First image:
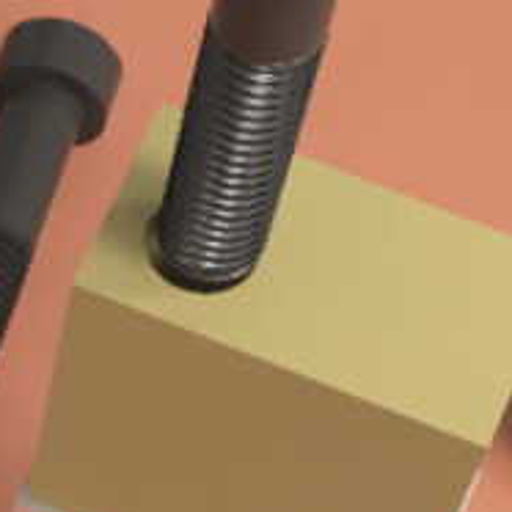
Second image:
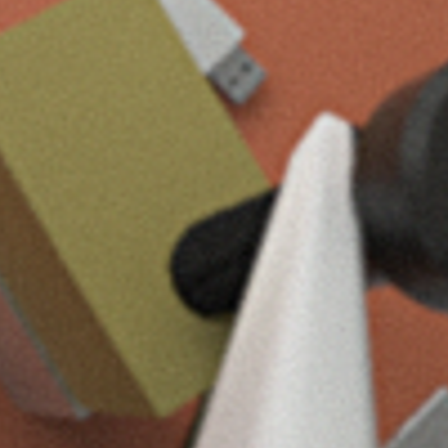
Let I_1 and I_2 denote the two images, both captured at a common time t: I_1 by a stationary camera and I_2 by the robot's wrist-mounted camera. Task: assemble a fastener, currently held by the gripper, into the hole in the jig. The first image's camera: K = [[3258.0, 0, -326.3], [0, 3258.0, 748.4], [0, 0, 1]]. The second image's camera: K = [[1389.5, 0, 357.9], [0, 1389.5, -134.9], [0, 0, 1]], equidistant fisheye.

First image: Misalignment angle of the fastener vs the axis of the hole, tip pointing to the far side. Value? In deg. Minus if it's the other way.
0
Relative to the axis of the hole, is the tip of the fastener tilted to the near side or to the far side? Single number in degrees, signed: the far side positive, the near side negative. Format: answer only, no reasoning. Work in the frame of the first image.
0
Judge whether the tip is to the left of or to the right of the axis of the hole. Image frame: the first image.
Right
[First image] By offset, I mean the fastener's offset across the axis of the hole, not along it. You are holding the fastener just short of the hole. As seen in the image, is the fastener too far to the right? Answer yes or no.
Yes
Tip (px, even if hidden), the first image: [209, 238]
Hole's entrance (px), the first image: [201, 244]
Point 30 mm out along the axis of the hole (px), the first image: [235, 120]
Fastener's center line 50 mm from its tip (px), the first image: [269, 18]
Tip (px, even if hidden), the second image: [221, 264]
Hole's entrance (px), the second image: [221, 269]
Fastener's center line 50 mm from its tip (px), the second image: [340, 230]
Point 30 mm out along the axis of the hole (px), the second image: [285, 251]
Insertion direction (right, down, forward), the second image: [-0.37, 0.35, 0.86]
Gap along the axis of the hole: 0.19 cm
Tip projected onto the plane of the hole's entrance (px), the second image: [217, 265]
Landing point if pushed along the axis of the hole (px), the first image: [207, 245]
